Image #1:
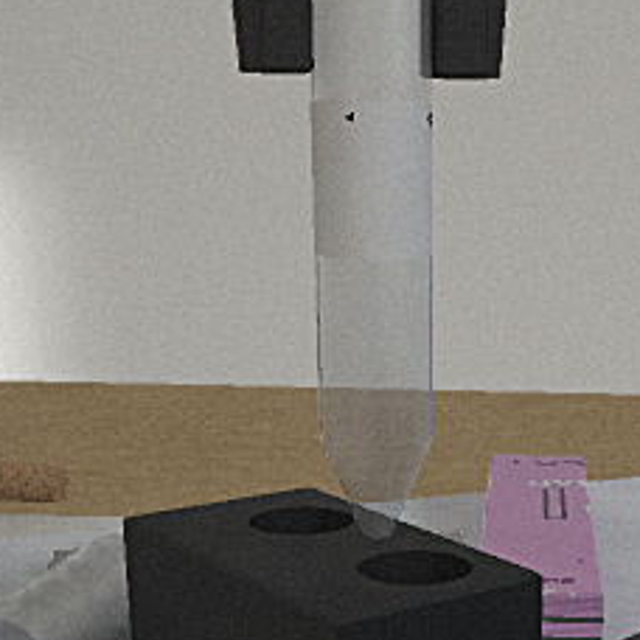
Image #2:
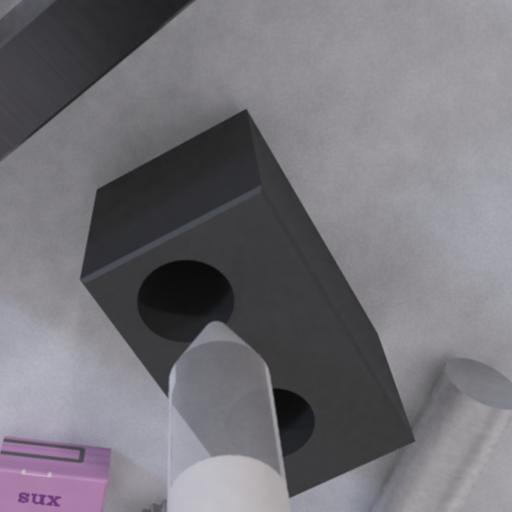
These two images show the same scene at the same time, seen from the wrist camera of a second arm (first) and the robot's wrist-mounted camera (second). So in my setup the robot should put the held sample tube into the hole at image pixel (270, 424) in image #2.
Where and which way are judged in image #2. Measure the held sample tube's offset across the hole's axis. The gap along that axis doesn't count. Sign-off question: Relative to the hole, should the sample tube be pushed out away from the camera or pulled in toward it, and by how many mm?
Out away from the camera, 29.0 mm
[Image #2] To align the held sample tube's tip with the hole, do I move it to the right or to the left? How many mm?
9.1 mm right
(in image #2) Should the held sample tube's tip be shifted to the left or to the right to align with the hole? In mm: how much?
9.1 mm right
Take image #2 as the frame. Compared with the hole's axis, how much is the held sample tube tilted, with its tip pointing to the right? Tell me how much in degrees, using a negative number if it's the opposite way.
0
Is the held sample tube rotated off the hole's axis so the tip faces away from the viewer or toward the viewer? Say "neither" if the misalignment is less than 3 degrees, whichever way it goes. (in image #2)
neither
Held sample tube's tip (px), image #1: [377, 534]
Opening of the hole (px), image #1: [301, 520]
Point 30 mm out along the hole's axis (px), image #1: [296, 360]
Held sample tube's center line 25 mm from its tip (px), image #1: [375, 387]
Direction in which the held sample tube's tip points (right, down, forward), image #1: [-0.02, 0.95, 0.31]
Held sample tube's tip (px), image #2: [216, 331]
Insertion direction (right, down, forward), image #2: [-0.05, -0.44, 0.90]
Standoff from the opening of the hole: 4.8 mm
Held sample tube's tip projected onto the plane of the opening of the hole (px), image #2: [215, 317]
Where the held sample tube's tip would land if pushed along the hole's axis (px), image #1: [378, 561]
